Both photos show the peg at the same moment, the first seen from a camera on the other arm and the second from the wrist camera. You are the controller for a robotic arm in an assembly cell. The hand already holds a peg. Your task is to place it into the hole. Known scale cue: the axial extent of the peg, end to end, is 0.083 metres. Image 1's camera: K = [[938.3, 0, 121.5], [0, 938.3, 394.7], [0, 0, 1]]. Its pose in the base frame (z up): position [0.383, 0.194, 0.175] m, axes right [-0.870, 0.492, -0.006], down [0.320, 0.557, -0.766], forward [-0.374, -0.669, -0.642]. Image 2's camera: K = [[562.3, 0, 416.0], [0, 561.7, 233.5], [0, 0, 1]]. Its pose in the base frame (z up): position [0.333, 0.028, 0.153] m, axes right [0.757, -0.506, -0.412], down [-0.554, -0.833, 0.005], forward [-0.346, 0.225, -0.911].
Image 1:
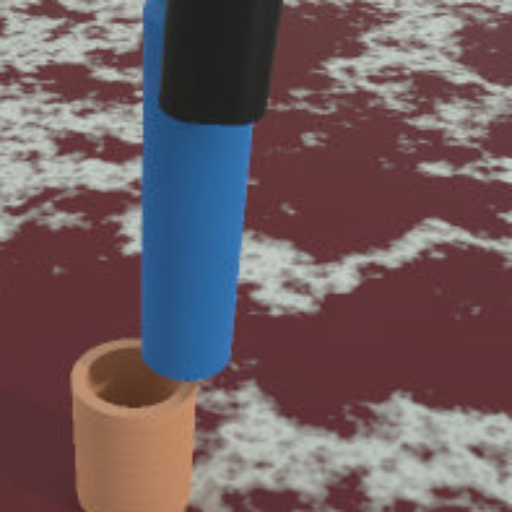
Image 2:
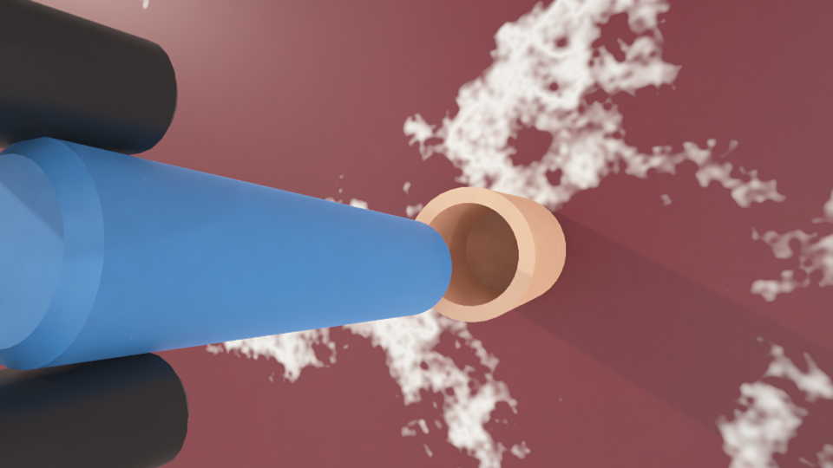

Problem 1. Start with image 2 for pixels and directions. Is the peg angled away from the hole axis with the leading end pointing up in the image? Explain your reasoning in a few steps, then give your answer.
Leading end at [410, 267]
50 mm back along its center line: [257, 261]
If it were straight, that would be at [257, 289]
The difference has a component of 27.7 px up in the image
At about 7.24 px/mm, that's 27.7 / 7.24 = 3.8 mm
Its tail end leans asin(3.8 / 50) = 4° that way, so its leading end points down in the image
Answer: No
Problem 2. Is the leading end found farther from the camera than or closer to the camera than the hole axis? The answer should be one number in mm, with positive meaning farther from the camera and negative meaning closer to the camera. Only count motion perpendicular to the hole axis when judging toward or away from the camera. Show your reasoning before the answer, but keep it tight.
Image 2: leading end at [410, 267], hole at [467, 254]
Image 1: leading end at [185, 356], hole at [134, 376]
Let g be the gap along the axis, d the offset away from image 2's camera, and s the offset downward in image 2
s ≈ 1.2 mm
In image 2 it looks 12.7 mm out along the axis: 0.33 g + 0.94 d - 0.01 s = 12.7
In image 1 it looks 4.5 mm out along the axis: 0.78 g + 0.05 d + 0.62 s = 4.5
Solving: g = 4.0 mm, d = 12.1 mm
Answer: +12.1
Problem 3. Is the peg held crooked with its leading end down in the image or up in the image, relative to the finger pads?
Down
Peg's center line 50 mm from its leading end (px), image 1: [195, 166]
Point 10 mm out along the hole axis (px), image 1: [134, 341]
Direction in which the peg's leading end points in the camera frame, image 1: [0.01, 0.71, 0.70]
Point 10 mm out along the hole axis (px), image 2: [451, 256]
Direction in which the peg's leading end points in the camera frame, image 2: [0.41, 0.07, 0.91]
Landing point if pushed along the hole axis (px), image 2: [418, 266]
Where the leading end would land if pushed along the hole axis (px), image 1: [184, 370]
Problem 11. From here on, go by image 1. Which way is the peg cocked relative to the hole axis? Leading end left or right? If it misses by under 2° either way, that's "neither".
neither
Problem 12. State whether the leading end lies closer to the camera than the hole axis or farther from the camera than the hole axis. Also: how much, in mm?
Farther, 2.6 mm
